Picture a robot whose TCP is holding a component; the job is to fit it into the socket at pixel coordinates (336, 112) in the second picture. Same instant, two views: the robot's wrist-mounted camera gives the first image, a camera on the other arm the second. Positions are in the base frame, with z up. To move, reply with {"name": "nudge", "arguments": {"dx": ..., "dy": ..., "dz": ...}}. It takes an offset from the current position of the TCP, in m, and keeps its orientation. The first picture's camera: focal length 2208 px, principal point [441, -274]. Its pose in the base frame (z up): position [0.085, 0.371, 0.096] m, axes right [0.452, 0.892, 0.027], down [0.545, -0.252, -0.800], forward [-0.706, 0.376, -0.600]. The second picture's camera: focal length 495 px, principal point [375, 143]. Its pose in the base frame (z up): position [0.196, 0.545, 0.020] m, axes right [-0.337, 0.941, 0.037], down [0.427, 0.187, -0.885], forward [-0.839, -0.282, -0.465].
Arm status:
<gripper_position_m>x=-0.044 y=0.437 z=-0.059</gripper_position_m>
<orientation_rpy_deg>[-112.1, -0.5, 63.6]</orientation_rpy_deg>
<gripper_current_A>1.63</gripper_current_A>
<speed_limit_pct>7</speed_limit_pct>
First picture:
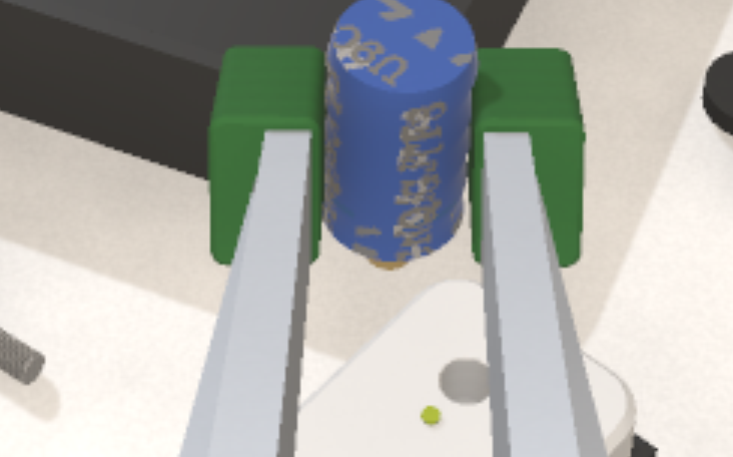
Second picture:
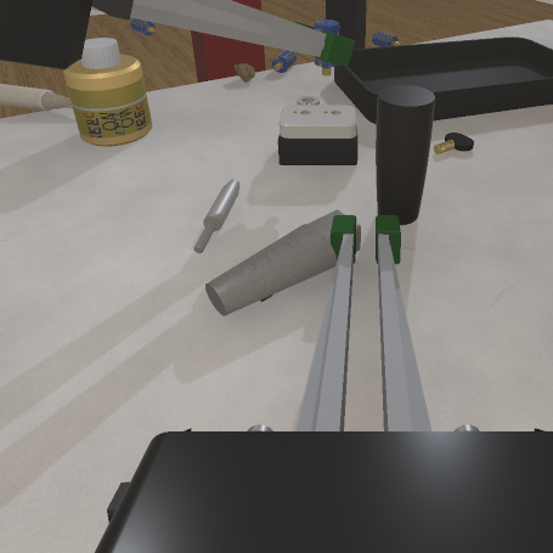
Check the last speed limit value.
7%
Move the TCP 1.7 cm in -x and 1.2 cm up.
{"name": "nudge", "arguments": {"dx": -0.017, "dy": 0.000, "dz": 0.012}}
